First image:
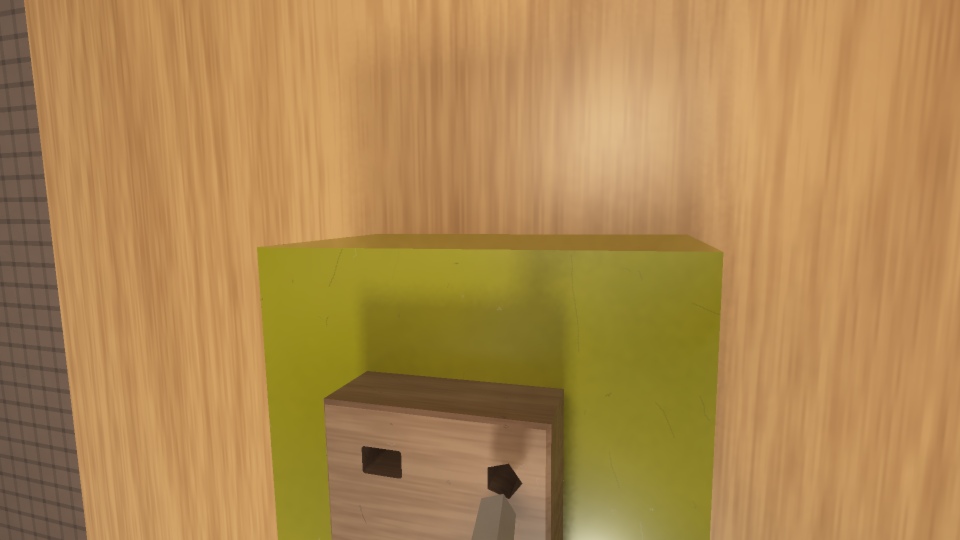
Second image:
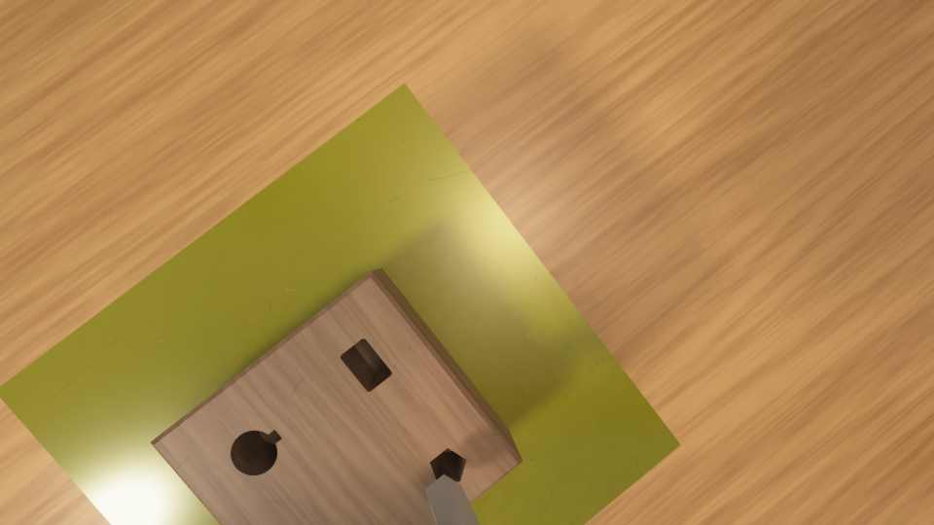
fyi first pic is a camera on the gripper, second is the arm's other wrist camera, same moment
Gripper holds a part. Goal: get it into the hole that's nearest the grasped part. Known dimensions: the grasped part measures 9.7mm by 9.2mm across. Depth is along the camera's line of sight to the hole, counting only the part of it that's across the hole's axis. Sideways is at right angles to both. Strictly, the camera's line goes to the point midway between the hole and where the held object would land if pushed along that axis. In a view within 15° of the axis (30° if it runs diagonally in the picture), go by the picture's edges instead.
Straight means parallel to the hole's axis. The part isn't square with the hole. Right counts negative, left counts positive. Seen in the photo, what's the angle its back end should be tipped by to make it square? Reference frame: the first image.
7°
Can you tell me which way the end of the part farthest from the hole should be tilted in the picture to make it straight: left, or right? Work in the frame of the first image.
Left
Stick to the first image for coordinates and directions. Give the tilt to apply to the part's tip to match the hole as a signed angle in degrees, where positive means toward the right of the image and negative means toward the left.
+7°
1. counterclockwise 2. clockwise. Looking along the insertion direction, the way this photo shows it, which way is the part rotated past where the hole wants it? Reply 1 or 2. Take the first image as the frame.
2
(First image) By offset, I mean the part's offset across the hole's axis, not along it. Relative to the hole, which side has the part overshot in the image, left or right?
Right
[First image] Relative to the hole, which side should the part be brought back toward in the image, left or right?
Left
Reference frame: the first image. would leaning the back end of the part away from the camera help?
yes
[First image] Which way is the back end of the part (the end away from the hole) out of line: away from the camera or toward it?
Toward it
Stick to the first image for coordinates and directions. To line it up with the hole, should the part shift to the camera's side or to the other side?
the camera's side
